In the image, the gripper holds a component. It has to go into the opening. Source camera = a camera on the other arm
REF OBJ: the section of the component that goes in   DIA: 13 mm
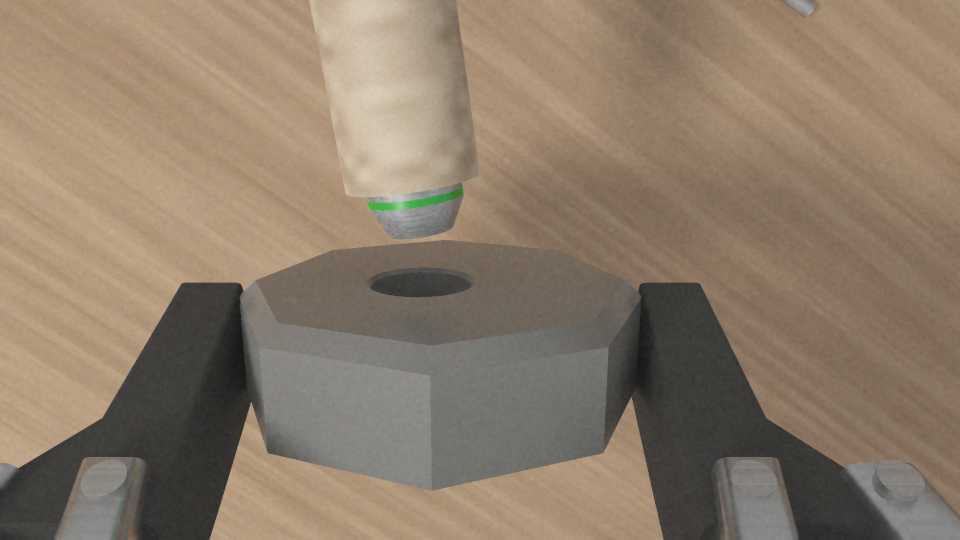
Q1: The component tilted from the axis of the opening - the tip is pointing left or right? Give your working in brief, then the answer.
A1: Tip at (421,230)
20 mm back along its center line: (396,82)
If it were straight, that would be at (418,80)
The difference has a component of 21.8 px left
At about 7.7 px/mm, that's 21.8 / 7.7 = 2.8 mm
Its rear end leans asin(2.8 / 20) = 8° that way, so its tip points right
Answer: right
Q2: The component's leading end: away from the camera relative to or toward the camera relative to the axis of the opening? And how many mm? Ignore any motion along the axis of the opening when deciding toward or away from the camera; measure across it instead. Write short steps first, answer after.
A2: Tip at (421,230), opening at (421,281)
Gap along the axis ≈ 7.3 mm
Pushed straight in, it lands at (422,282)
Its miss has a component of 0.7 px toward the camera
Scale that way ≈ 1.94 px/mm
Offset = 0.7 / 1.94 = 0.4 mm
Answer: toward, 0.4 mm
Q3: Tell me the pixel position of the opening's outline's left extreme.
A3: (370,282)
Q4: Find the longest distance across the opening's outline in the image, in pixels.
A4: 100 px
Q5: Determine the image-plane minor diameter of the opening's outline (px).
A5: 27 px
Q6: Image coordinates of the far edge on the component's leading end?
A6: (421,224)
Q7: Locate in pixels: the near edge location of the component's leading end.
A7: (421,237)
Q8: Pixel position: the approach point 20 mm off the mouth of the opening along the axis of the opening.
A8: (418,137)
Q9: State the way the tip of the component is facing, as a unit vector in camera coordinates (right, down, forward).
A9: [0.14, 0.95, 0.26]
